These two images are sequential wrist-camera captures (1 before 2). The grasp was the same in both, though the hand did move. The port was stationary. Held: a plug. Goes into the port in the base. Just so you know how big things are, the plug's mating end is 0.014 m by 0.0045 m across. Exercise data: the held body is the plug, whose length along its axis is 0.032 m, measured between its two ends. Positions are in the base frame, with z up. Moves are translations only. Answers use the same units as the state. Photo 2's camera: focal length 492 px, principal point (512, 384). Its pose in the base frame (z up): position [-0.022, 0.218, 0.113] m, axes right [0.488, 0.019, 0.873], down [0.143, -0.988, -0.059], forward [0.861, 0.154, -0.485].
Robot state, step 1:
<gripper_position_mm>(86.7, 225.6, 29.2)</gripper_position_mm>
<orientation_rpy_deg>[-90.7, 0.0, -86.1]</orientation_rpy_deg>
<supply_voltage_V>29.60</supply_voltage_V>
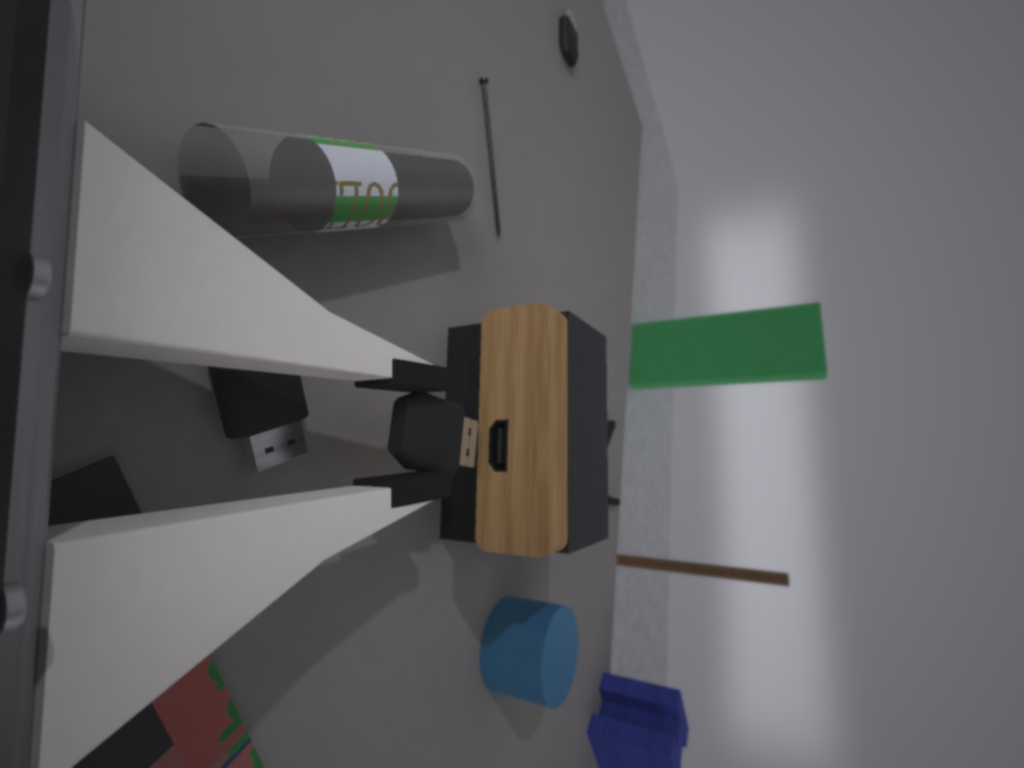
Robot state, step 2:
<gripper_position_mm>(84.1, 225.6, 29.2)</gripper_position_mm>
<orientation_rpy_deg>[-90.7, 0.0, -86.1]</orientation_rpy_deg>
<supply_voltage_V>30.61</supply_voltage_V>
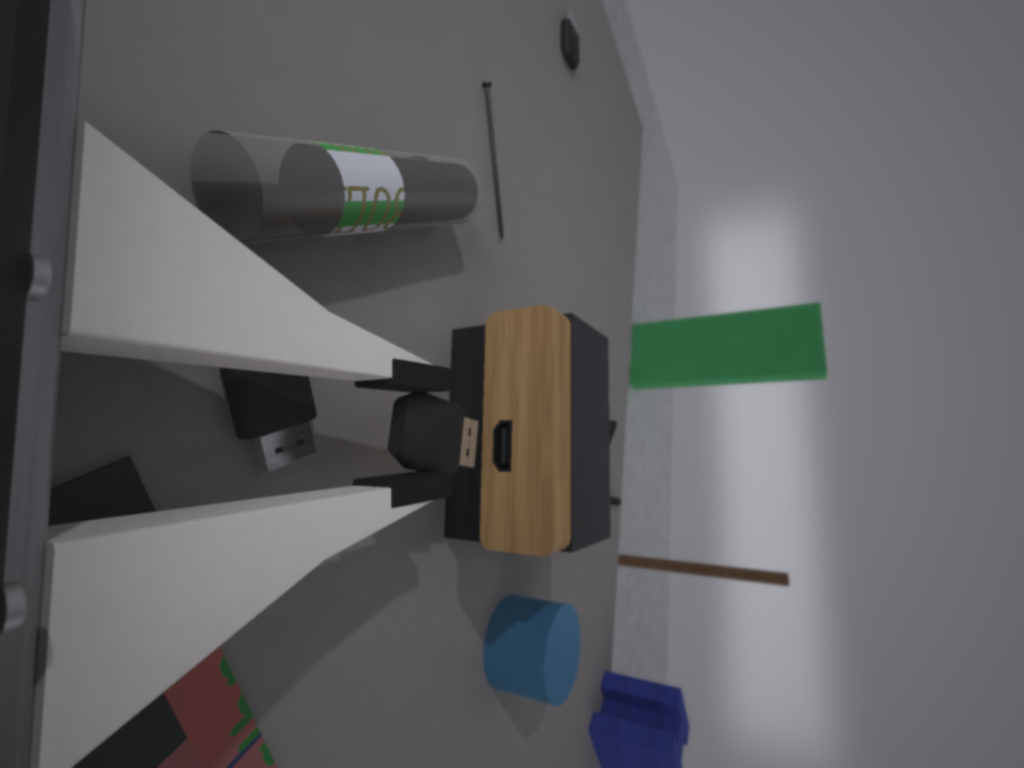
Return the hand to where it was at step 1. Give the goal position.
(86.7, 225.6, 29.2)

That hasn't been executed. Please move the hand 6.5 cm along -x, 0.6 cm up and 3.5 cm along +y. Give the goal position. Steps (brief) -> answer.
Now at (84.1, 225.6, 29.2)
Move by (-65.0, 35.0, 6.0)
x: 84.1 - 65.0 = 19.1
y: 225.6 + 35.0 = 260.6
z: 29.2 + 6.0 = 35.2
=> (19.1, 260.6, 35.2)
